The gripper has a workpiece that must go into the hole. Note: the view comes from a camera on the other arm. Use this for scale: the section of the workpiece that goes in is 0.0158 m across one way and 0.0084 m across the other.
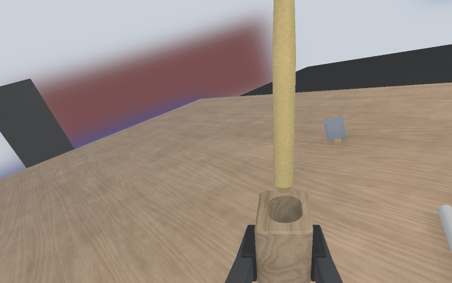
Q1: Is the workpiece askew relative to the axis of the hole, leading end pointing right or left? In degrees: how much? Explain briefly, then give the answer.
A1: Leading end at (283, 188)
50 mm back along its center line: (283, 67)
If it were straight, that would be at (283, 68)
The difference has a component of 0.4 px right
At about 2.7 px/mm, that's 0.4 / 2.7 = 0.1 mm
Its rear end leans asin(0.1 / 50) = 0° that way
Answer: 0 deg
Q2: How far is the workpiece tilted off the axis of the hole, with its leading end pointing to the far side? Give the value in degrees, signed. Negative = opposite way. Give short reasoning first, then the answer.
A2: If it were straight, the workpiece would be seen about 61° from end-on
It's seen about 64° from end-on
Its rear end leans 64 - 61 = 3° to the far side, so its leading end points to the near side
Answer: -3
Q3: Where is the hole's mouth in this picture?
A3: (285, 208)
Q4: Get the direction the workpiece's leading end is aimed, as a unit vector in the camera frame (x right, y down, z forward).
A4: [0.00, 0.93, 0.36]
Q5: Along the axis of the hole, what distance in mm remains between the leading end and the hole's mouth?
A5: 11.9 mm
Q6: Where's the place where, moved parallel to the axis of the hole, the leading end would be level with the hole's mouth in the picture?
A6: (283, 211)
